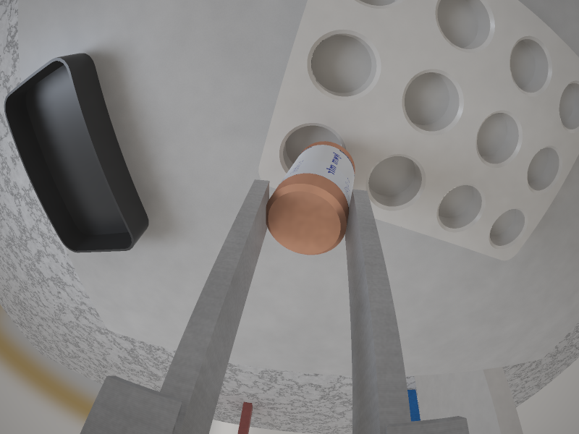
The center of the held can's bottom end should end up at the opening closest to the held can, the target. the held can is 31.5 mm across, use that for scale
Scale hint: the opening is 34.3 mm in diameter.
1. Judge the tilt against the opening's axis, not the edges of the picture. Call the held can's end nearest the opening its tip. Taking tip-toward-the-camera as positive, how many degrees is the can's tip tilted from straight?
-2 degrees
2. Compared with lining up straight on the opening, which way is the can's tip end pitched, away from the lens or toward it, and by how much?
Away from the lens, 2°
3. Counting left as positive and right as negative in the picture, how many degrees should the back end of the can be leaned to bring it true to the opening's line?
-10°
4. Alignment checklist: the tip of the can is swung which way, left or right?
right
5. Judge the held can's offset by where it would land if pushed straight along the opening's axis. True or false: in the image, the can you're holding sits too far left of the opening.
False
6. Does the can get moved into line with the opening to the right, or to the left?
left
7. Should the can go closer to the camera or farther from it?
Closer
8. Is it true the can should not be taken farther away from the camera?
Yes
